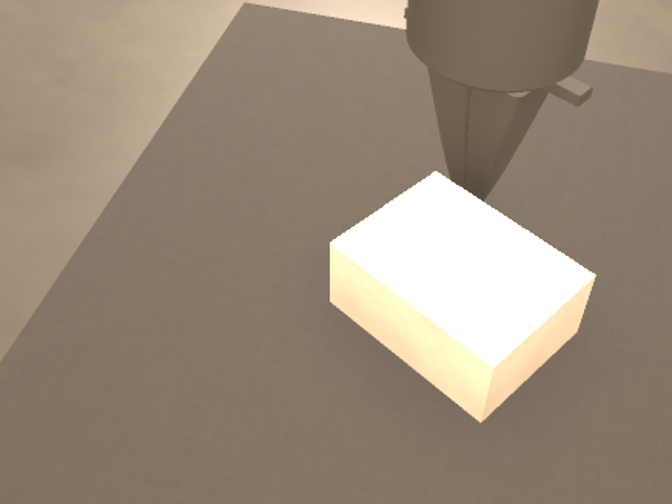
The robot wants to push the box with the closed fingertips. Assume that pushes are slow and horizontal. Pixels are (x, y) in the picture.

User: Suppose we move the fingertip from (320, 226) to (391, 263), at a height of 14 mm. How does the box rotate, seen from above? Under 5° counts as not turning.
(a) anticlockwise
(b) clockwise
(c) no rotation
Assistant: c

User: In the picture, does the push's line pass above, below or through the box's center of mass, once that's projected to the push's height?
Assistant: Through it

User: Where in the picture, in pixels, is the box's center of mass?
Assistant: (456, 288)
